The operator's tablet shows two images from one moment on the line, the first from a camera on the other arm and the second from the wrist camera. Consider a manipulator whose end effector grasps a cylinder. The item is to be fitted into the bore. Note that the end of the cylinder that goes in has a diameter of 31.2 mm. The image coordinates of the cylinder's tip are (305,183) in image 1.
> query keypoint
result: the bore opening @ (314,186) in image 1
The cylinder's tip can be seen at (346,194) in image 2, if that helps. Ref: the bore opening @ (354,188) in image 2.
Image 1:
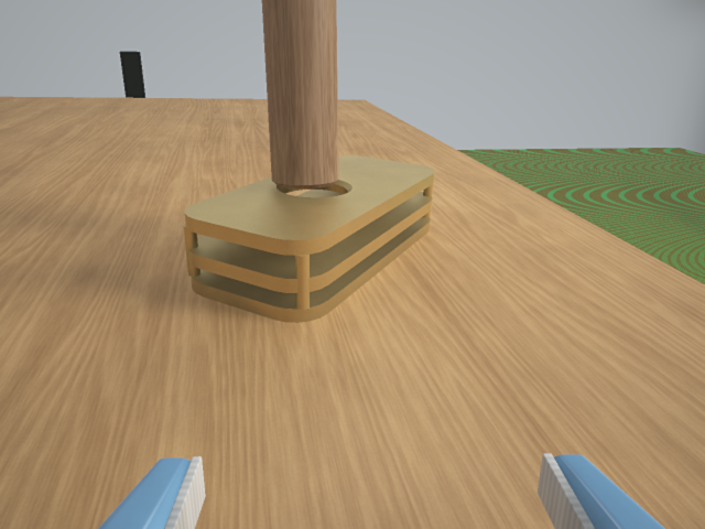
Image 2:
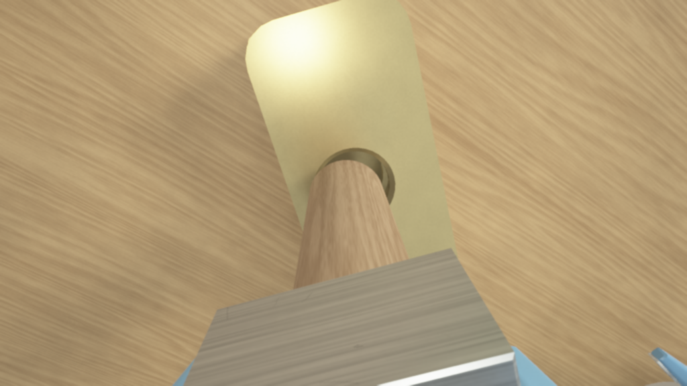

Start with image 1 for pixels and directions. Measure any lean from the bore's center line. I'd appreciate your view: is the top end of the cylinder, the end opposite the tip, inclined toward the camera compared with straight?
No

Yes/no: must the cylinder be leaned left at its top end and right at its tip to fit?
no

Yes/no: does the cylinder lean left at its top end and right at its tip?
yes

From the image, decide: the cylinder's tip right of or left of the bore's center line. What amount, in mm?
Left, 4.2 mm

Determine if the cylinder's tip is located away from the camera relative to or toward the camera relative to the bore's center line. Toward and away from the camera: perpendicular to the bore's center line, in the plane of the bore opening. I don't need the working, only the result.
Away

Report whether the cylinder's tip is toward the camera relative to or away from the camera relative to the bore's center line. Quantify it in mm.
Away, 1.2 mm
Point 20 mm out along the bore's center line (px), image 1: (314,143)
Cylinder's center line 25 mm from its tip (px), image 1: (303,128)
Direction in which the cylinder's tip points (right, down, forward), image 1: [0.00, 0.94, 0.33]
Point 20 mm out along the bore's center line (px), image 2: (361,205)
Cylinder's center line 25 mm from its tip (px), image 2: (348,216)
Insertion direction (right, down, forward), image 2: [-0.10, -0.34, 0.94]
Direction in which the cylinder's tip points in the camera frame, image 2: [-0.02, -0.31, 0.95]
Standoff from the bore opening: 1.3 mm
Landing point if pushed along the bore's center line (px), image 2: (345,193)
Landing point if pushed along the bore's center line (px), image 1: (305,185)

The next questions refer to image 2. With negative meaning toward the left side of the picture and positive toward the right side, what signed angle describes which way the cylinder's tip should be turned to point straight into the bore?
-3.8°
